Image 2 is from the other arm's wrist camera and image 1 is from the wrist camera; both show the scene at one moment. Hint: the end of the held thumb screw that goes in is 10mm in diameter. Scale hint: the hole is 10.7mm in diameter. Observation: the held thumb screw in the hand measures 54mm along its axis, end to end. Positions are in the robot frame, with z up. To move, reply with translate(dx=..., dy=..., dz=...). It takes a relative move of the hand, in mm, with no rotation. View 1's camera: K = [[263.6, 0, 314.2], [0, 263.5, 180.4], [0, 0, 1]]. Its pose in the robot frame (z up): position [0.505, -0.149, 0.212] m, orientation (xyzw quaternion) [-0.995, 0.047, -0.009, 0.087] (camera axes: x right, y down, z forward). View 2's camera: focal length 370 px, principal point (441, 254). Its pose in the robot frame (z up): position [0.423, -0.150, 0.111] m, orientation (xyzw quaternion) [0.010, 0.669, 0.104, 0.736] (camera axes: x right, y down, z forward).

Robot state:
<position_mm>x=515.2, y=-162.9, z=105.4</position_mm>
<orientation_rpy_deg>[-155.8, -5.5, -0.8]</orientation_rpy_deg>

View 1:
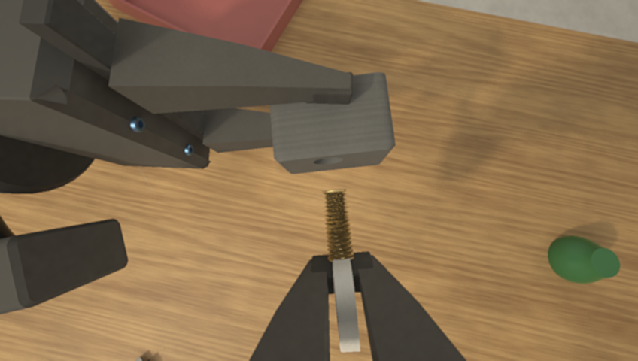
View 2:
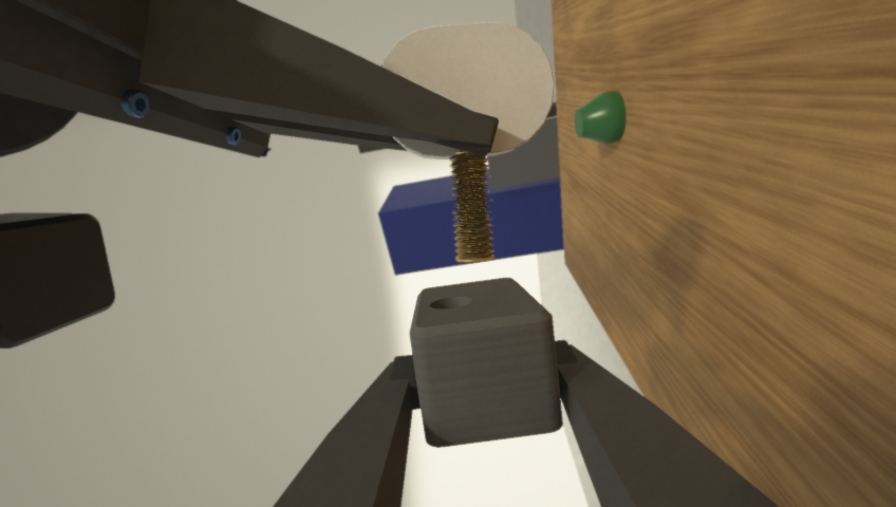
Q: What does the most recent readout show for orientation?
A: [-155.8, -5.5, -0.8]
